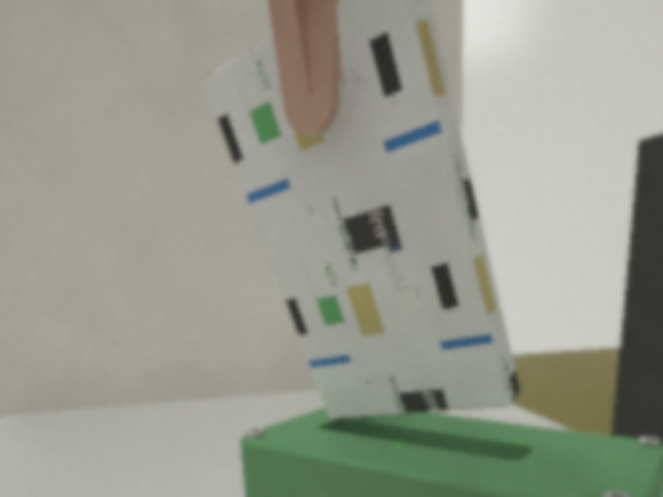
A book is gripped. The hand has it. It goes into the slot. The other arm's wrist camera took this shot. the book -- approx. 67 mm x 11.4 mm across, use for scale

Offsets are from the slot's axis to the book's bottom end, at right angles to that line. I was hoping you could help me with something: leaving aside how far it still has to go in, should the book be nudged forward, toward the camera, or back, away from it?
forward
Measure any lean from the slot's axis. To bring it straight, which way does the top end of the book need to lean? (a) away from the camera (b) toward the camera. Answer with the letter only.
a
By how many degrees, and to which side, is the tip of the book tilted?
16° to the right
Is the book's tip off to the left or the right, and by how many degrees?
The right, 16°
